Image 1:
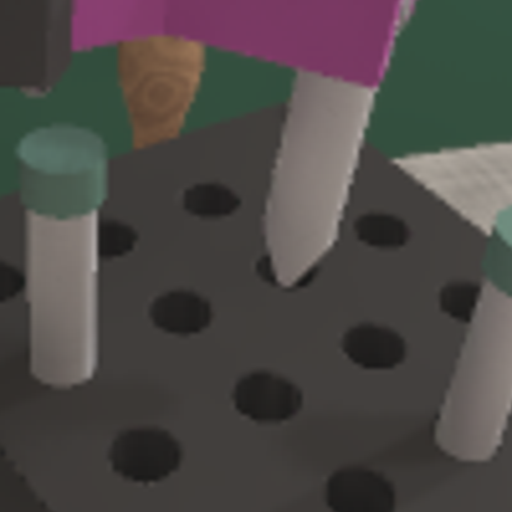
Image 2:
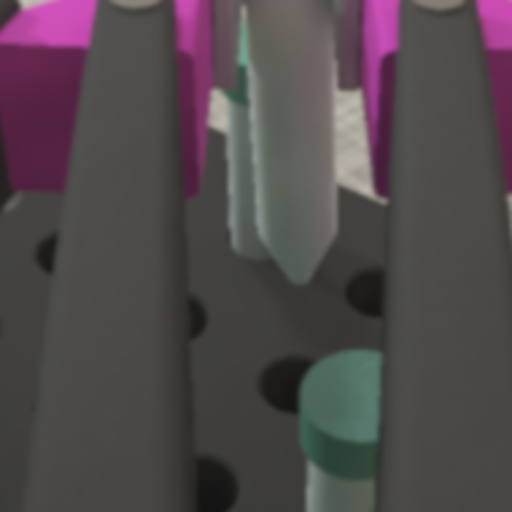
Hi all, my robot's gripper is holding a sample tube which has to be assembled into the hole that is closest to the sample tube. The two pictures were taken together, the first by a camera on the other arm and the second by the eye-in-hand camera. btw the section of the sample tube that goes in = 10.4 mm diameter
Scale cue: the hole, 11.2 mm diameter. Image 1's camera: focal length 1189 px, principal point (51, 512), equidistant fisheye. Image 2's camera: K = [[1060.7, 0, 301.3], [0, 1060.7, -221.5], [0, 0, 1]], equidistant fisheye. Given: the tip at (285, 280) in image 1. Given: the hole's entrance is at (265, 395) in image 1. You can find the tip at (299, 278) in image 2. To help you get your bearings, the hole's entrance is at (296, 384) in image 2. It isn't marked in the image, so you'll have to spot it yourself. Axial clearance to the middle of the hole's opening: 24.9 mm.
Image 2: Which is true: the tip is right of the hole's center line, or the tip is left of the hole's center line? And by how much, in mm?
0.2 mm right
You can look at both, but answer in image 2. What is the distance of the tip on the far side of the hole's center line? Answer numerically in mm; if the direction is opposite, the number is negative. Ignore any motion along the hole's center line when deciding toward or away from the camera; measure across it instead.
0.0
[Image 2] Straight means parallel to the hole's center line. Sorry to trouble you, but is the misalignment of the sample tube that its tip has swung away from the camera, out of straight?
No
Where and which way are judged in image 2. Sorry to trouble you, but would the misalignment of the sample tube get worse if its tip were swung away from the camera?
No
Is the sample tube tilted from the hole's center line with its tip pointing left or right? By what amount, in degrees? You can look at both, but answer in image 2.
2 deg right
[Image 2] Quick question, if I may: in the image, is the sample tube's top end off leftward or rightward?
It is off 2° leftward.
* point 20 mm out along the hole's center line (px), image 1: (281, 303)
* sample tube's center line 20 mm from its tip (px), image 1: (313, 171)
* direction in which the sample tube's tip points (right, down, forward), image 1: [-0.07, 0.63, 0.78]
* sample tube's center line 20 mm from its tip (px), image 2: (295, 166)
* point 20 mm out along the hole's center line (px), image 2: (298, 301)
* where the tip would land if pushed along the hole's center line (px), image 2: (298, 384)
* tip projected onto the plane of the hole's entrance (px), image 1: (265, 396)
